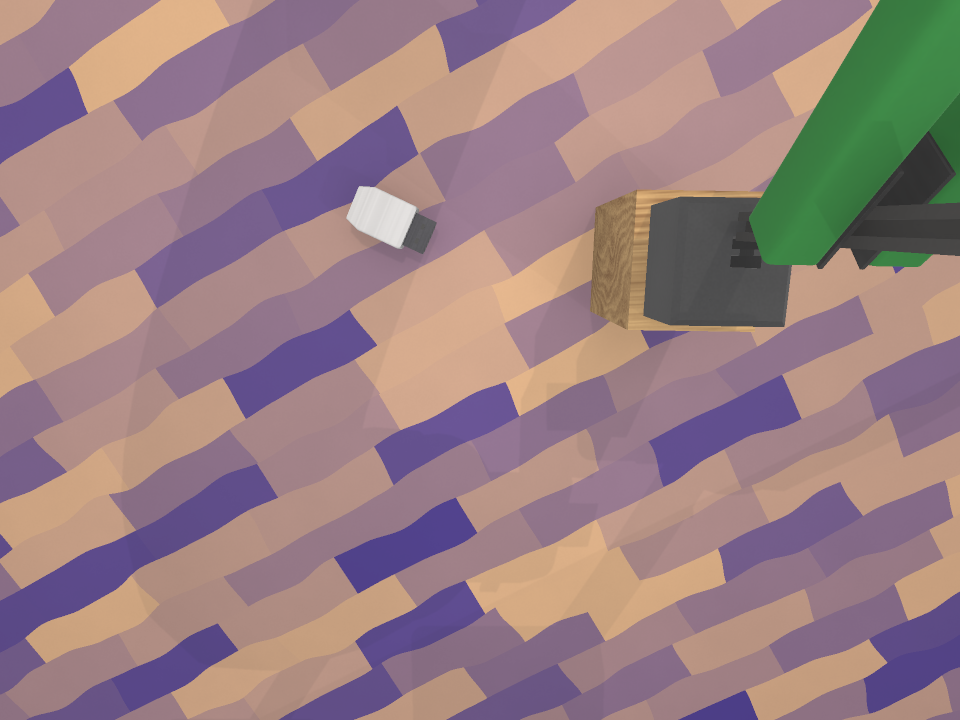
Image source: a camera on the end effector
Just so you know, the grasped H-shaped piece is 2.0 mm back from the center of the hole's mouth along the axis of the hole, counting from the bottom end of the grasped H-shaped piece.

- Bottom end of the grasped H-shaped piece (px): (750, 226)
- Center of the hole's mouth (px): (746, 252)
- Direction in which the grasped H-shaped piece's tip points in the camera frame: [0.01, -0.24, 0.97]
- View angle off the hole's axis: 26°
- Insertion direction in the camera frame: [0.00, -0.18, 0.98]
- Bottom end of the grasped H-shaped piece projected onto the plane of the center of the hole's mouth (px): (747, 227)
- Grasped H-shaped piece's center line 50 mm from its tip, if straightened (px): (900, 210)
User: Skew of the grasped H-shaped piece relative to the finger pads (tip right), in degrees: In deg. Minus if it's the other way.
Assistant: 0
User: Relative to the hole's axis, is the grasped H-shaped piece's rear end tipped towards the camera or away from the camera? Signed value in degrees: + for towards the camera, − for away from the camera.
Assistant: 0
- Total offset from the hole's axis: 6.5 mm
